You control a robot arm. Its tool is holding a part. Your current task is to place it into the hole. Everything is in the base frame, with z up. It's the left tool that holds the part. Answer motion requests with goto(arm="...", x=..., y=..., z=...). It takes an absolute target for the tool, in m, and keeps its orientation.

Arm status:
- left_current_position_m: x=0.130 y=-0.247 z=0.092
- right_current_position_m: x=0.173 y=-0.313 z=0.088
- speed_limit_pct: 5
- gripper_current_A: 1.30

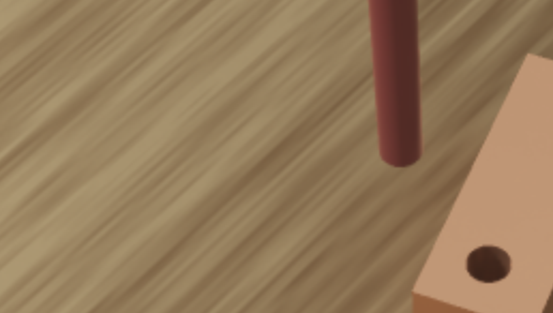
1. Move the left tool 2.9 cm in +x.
goto(arm="left", x=0.159, y=-0.247, z=0.092)
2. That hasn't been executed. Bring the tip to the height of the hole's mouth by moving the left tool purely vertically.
goto(arm="left", x=0.130, y=-0.247, z=0.067)
